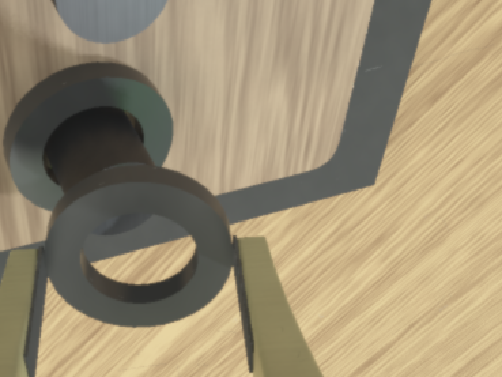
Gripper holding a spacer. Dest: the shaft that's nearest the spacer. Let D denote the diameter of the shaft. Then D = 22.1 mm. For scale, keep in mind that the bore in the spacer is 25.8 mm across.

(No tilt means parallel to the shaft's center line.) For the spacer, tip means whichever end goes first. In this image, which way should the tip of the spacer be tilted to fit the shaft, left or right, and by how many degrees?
Left, 16 degrees

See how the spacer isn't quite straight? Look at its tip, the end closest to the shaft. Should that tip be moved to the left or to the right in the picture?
Left

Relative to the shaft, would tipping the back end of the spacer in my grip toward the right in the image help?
Yes

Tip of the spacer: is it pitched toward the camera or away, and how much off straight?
Away, 15°

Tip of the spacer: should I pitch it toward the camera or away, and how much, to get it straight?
Toward, 15°

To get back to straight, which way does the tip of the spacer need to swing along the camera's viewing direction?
Toward the camera

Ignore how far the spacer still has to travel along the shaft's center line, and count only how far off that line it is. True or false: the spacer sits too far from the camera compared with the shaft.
True
